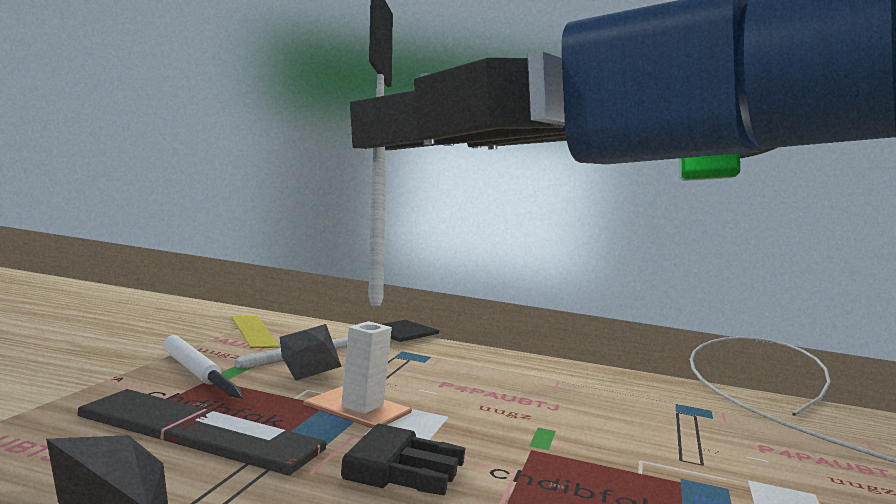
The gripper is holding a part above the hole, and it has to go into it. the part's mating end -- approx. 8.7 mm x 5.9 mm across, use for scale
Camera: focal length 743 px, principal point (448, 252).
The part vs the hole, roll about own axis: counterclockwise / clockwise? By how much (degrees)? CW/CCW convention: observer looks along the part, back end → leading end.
17 degrees counterclockwise

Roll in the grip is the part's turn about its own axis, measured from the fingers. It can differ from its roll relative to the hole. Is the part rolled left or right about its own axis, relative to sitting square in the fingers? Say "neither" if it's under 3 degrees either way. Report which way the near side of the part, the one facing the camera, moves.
Right

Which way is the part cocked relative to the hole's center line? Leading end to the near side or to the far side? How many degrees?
19 degrees to the near side

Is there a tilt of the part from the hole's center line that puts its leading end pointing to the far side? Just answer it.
No

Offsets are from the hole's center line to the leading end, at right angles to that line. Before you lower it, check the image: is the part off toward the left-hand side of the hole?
No

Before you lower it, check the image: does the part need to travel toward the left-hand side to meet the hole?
Yes

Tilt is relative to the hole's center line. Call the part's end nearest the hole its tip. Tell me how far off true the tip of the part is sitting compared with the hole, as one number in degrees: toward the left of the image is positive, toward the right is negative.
-4°
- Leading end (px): (375, 305)
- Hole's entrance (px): (370, 327)
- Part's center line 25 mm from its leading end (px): (376, 251)
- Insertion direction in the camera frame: [-0.11, 0.98, 0.14]
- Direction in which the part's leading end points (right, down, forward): [0.00, 0.98, -0.17]
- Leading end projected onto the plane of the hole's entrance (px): (373, 327)
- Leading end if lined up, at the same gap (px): (372, 305)
